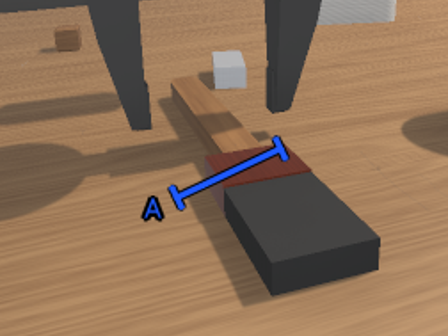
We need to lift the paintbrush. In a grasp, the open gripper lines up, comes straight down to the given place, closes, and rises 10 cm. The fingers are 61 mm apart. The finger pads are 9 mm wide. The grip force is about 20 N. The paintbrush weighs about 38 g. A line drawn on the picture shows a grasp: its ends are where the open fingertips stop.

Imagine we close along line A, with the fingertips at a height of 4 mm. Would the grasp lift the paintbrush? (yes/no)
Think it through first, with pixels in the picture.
Open fingertips: (176, 197) and (280, 148)
Way in: clear.
The fingers overlap it by 9 mm from their tips.
Width at the pads: 33 mm
Once gripped, the pads press on it about 20° from head-on.
Weight: about 38 g
Center of mass: (239, 156), 9 mm horizontally from the middle of where it's gripped
The pads can hold that.
Answer: yes
